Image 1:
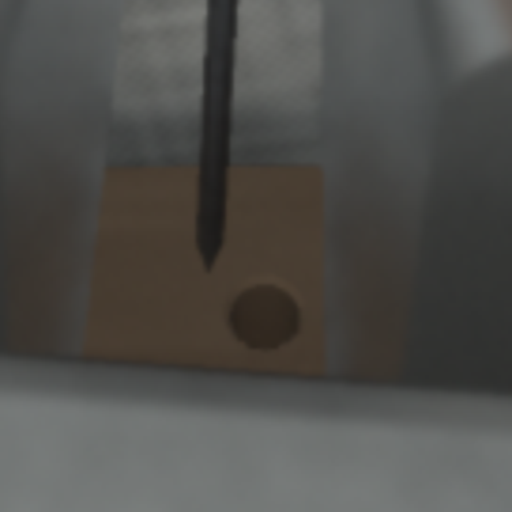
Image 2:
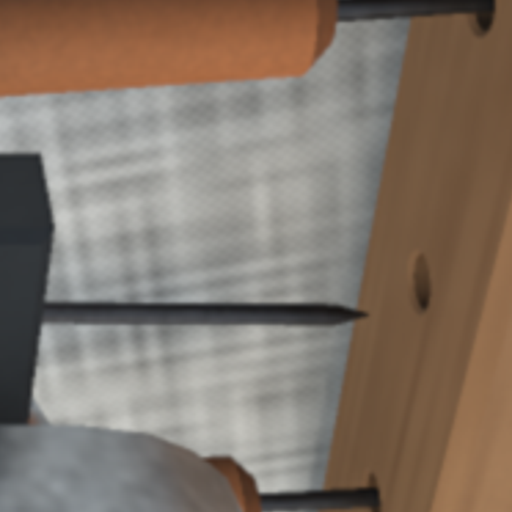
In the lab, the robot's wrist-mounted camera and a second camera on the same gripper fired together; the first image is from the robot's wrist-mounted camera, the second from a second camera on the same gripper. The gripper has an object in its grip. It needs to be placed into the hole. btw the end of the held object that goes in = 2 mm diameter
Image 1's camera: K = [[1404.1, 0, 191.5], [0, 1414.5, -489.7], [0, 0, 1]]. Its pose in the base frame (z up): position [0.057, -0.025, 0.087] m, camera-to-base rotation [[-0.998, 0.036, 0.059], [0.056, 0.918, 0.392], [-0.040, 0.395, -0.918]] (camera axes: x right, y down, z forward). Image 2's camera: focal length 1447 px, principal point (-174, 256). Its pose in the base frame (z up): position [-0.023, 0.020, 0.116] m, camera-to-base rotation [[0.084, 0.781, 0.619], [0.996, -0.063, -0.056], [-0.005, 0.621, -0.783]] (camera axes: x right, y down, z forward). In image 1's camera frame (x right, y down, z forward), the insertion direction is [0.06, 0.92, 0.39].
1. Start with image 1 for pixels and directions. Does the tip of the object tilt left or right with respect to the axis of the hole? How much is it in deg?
5° left
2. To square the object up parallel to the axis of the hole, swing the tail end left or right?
left
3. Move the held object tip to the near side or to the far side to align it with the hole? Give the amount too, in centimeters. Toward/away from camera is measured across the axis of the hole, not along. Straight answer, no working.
0.06 cm to the near side
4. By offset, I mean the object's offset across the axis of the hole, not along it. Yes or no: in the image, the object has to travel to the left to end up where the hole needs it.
No
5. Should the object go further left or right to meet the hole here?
right
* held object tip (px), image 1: (208, 270)
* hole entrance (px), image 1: (264, 311)
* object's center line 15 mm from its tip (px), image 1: (217, 106)
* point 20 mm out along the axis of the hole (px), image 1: (253, 92)
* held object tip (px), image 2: (368, 314)
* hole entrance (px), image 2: (418, 282)
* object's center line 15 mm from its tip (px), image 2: (198, 313)
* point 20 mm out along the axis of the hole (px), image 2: (184, 296)
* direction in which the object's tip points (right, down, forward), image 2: [1.00, 0.01, 0.00]
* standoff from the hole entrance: 0.36 cm
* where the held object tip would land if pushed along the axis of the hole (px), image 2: (410, 312)
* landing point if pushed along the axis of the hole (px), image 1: (211, 307)
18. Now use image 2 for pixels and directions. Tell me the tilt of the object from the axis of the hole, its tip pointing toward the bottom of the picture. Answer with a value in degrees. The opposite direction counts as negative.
4
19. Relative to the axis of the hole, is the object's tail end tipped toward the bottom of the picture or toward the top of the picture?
up
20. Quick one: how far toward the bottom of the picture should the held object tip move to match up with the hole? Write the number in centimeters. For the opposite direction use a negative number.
-0.26
